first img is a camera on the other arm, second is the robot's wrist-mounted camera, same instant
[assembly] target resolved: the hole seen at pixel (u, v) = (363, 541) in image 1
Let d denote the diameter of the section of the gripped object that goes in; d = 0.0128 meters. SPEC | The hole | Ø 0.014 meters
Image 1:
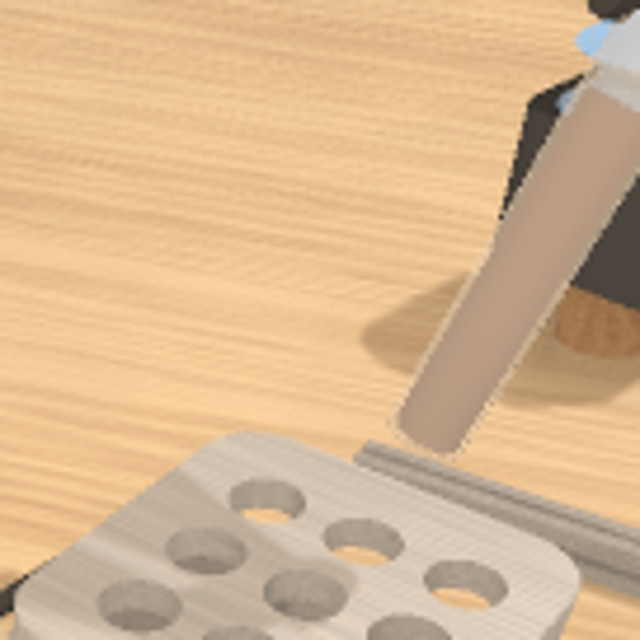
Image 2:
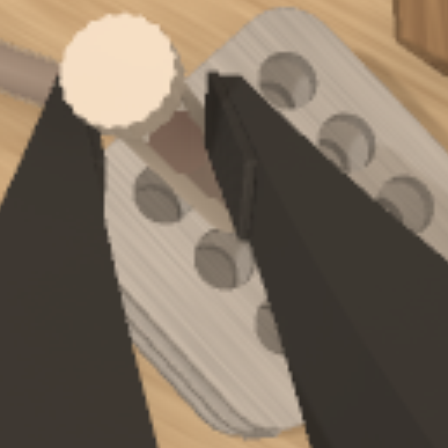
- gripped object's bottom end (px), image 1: (421, 441)
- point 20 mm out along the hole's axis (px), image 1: (386, 434)
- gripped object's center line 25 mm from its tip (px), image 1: (514, 287)
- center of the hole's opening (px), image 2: (225, 258)
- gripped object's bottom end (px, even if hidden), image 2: (232, 201)
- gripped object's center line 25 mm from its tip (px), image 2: (209, 174)
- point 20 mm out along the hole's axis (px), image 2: (243, 241)
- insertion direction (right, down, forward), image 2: [0.00, 0.28, 0.96]
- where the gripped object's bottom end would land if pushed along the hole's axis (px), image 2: (213, 224)
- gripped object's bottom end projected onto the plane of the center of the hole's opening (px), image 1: (392, 565)

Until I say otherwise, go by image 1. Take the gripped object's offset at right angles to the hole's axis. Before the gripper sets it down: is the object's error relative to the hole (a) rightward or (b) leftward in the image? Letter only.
a

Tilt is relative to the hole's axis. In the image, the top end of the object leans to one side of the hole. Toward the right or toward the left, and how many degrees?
Toward the right, 18°

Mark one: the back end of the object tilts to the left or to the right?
right

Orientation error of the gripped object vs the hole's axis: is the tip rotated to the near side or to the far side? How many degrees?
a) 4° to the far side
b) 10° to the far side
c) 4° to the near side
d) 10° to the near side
d

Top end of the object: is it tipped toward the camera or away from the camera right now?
away

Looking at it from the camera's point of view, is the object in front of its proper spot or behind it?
front

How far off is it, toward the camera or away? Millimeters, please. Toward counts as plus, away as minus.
+6 mm

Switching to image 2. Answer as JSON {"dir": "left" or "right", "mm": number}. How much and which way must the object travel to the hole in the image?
{"dir": "right", "mm": 2}

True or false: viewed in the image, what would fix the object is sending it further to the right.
True

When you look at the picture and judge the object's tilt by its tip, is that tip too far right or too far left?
The tip is too far right.

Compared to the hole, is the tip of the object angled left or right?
Right.
